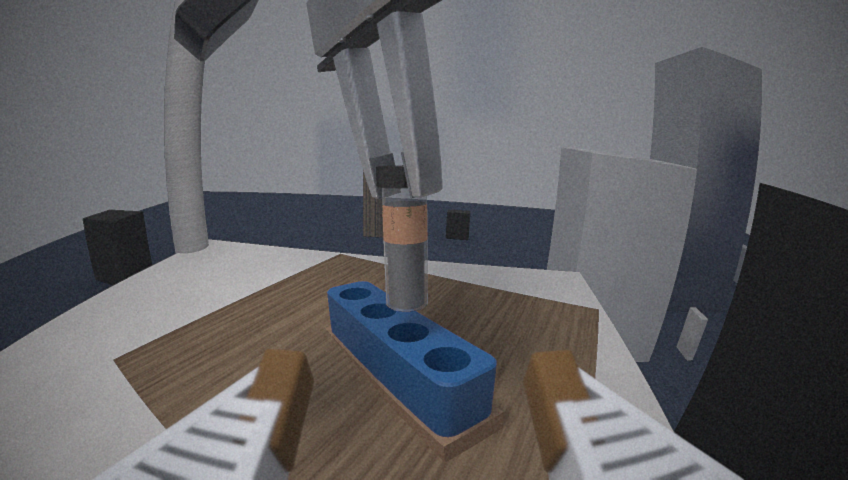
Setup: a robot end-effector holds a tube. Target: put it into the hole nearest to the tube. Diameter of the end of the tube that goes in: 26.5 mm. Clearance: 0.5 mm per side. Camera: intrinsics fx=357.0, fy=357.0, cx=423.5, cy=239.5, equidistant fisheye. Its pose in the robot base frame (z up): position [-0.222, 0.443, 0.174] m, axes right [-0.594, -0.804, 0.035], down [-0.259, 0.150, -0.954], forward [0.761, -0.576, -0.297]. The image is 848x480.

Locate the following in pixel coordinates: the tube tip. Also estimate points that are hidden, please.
(407, 304)
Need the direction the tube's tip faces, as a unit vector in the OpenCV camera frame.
[0.01, 0.97, 0.23]
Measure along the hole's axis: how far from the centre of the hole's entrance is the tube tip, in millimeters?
20.3 mm
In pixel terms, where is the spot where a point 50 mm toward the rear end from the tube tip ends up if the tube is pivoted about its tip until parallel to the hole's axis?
(405, 227)
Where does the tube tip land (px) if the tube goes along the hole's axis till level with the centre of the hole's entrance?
(407, 331)
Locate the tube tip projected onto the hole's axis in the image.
(407, 304)
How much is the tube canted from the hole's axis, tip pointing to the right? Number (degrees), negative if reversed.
0.1
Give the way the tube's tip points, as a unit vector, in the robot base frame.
[-0.08, 0.00, -1.00]
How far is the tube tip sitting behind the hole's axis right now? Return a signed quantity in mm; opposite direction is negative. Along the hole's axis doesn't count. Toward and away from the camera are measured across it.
0.3
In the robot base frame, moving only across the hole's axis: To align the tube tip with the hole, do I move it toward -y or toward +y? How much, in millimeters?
0.0 mm
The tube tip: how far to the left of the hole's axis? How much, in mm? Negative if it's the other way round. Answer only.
0.3
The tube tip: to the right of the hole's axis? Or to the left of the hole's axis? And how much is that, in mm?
Left, 0.3 mm
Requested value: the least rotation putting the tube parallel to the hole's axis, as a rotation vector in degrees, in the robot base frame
[0, 0, 0]
